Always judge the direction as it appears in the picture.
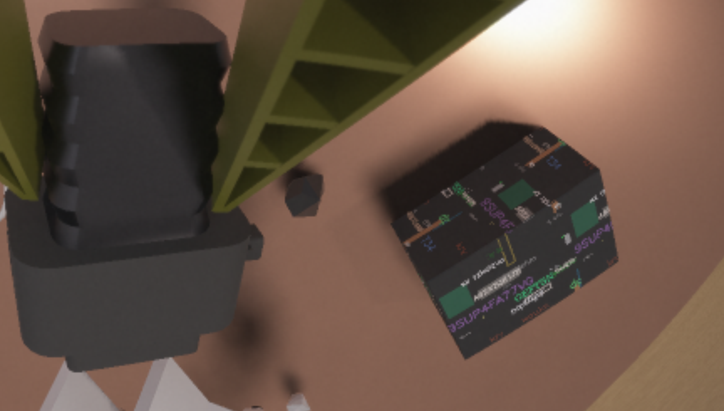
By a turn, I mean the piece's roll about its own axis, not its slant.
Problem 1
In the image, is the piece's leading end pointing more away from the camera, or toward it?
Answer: Away
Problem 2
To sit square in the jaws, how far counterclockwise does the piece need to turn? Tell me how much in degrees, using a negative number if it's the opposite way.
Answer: -17
